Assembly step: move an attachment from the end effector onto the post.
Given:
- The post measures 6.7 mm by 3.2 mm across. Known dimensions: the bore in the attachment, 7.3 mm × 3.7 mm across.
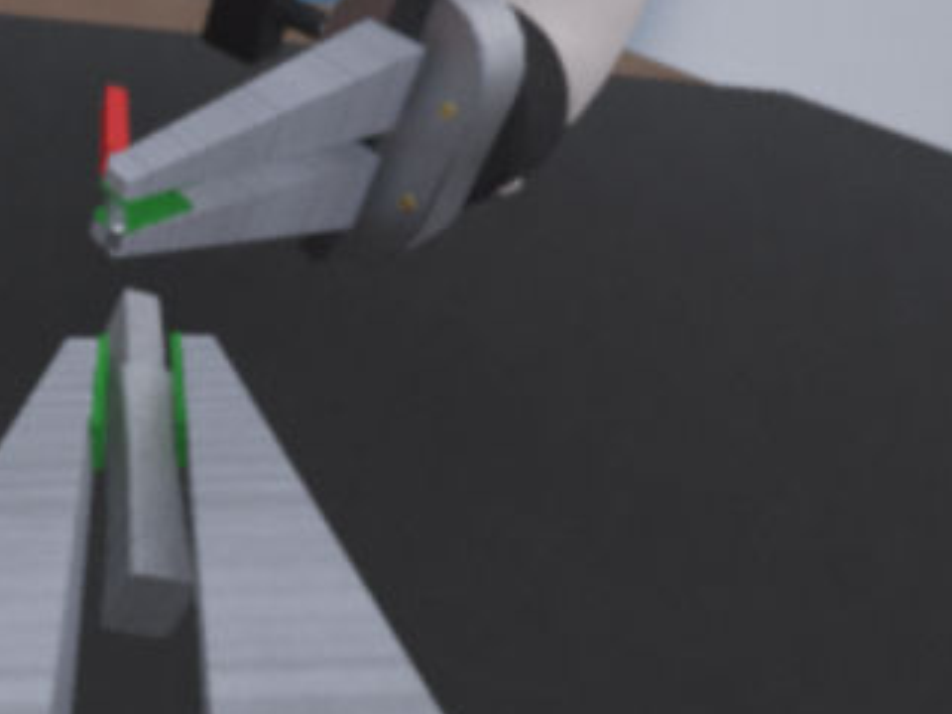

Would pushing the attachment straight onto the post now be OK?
Not yet. Turn the attachment 9° anticlockwise, as seen from its back end. Move the attachment 3.3 mm to the left and 6.6 mm nearer to the camera. Then push it straight on.
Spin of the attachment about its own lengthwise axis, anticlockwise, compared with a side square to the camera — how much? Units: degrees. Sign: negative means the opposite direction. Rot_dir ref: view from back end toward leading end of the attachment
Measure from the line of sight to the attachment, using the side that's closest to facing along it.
-24
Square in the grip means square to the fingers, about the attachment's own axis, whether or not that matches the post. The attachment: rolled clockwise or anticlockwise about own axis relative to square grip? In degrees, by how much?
23° clockwise
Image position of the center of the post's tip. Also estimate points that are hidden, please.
(115, 240)
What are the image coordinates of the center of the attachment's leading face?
(132, 311)
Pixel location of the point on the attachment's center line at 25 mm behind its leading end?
(138, 414)
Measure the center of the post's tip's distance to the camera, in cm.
17.5 cm
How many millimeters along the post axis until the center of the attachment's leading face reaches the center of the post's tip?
14.5 mm
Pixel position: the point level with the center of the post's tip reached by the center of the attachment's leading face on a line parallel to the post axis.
(130, 264)
